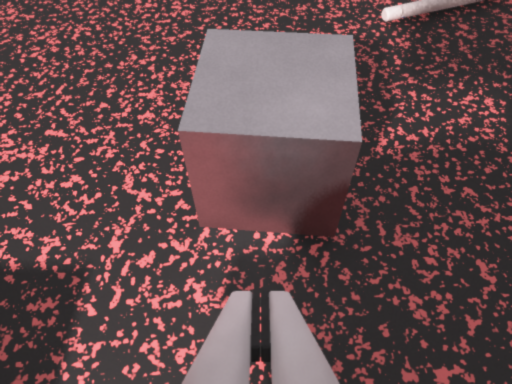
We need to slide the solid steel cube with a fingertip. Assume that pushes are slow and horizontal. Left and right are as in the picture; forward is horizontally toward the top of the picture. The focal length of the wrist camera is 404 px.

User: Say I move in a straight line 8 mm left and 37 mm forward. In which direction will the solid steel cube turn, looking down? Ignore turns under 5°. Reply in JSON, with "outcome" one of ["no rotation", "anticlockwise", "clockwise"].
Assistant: {"outcome": "clockwise"}
